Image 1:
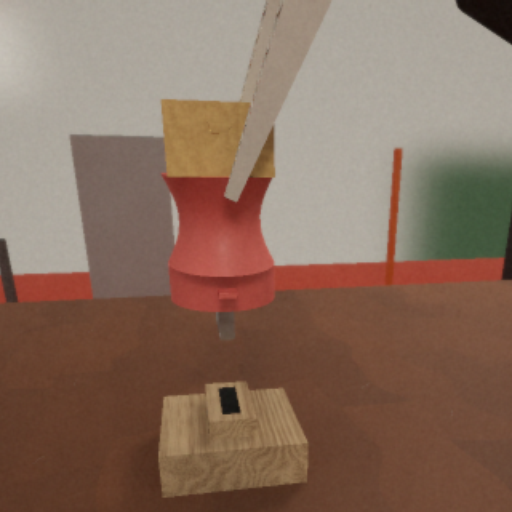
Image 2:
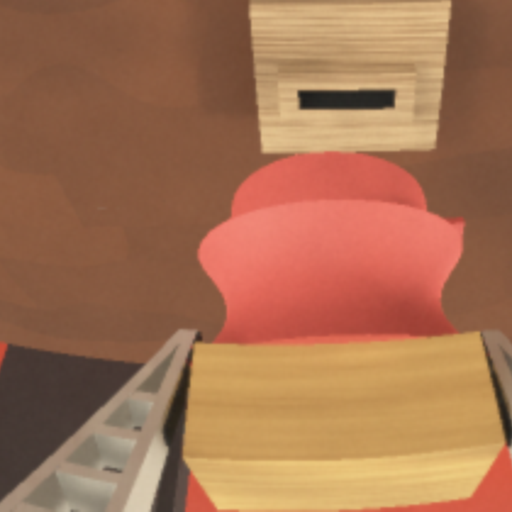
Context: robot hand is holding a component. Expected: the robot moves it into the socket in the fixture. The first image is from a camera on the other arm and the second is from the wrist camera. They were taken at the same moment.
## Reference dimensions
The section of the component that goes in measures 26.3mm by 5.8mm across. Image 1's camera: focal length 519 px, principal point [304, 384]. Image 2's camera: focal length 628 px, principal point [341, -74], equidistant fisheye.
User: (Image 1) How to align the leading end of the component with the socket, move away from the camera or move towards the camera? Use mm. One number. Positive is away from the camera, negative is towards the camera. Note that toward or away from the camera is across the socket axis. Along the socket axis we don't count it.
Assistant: -5.9
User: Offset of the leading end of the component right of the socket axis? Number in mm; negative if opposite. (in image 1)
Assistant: -0.2
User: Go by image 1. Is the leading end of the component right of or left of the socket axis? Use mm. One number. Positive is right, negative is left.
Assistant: -0.2
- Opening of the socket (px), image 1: [229, 399]
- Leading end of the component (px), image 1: [225, 330]
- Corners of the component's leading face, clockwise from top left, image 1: [216, 321], [229, 320], [234, 339], [220, 340]
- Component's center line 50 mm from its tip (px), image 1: [218, 201]
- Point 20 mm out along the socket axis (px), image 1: [226, 355]
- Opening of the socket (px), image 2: [346, 99]
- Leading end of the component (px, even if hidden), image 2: [326, 170]
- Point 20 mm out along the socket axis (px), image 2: [349, 147]
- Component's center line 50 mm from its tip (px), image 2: [336, 343]
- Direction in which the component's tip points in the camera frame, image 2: [-0.05, -0.39, 0.92]
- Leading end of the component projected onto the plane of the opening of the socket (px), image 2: [326, 99]
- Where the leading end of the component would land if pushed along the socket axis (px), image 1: [228, 394]
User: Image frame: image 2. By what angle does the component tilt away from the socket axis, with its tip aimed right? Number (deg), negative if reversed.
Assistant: -2
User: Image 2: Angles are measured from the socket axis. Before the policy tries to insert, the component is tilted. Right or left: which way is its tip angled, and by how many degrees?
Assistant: Left, 2 degrees
